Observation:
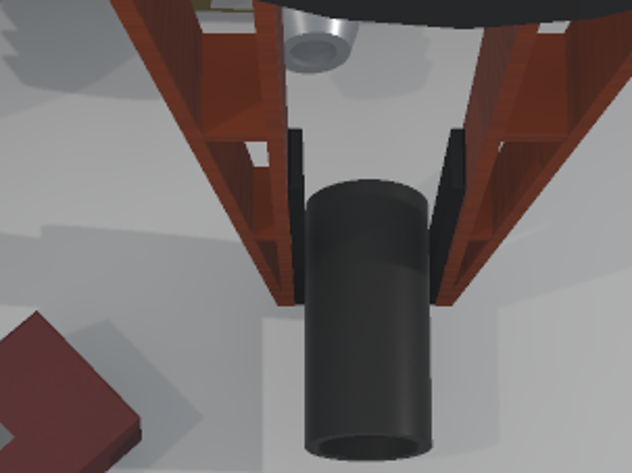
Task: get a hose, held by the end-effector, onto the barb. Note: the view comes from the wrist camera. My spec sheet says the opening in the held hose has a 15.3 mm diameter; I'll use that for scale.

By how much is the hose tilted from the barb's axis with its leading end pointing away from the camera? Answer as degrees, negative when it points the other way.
0
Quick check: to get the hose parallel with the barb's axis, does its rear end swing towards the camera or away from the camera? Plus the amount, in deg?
0°
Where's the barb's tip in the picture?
(313, 53)
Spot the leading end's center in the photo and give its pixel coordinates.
(366, 205)
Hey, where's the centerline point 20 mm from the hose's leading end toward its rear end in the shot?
(367, 331)
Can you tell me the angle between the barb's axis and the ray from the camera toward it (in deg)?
59
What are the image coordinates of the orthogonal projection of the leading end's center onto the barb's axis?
(324, 202)
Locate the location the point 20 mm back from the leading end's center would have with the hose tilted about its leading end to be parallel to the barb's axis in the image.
(377, 331)
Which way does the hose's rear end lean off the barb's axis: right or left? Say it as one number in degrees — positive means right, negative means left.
-4
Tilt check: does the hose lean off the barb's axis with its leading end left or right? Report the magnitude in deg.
4° right
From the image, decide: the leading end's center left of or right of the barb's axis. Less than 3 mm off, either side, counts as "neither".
Right
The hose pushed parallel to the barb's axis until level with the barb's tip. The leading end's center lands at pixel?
(354, 58)
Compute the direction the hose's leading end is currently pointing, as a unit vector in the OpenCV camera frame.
[0.00, -0.98, 0.18]
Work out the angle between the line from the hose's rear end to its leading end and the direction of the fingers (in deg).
90
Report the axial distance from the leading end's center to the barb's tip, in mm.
25
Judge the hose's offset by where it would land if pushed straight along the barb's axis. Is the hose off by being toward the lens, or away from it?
Away from the lens, 3 mm.
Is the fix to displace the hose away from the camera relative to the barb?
No
